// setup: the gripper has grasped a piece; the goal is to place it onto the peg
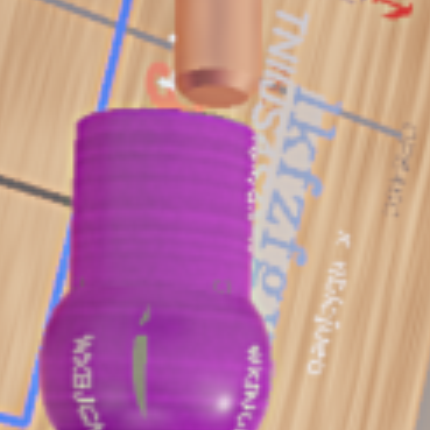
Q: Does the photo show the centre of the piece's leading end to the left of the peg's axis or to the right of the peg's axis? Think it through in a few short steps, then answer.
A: Leading end at (166, 128), peg at (216, 97)
Gap along the axis ≈ 4.9 mm
Pushed straight on, it lands at (167, 79)
Its miss has a component of 49.3 px to the left
Scale that way ≈ 10.4 px/mm
Offset = 49.3 / 10.4 = 4.7 mm
Answer: Left

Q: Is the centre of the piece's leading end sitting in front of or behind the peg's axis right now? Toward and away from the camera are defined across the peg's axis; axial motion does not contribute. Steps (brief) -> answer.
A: Leading end at (166, 128), peg at (216, 97)
Gap along the axis ≈ 4.9 mm
Pushed straight on, it lands at (167, 79)
Its miss has a component of 15.2 px toward the viewer
Scale that way ≈ 3.82 px/mm
Offset = 15.2 / 3.82 = 4.0 mm
Answer: In front

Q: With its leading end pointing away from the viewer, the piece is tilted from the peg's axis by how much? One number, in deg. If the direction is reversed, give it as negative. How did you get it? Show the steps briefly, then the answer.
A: If it were straight, the piece would be seen about 70° from end-on
It's seen about 78° from end-on
Its tail end leans 78 - 70 = 8° away from the viewer, so its leading end points toward the viewer
Answer: -8
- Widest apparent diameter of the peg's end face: 63 px
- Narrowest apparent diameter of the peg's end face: 23 px
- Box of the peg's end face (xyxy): [185, 85, 248, 108]
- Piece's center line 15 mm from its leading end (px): (160, 285)
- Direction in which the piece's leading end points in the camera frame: [0.03, -1.00, 0.06]
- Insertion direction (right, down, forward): [0.00, -0.98, 0.19]
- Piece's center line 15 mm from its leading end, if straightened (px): (162, 281)
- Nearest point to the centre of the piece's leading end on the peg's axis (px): (216, 144)
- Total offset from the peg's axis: 6.2 mm
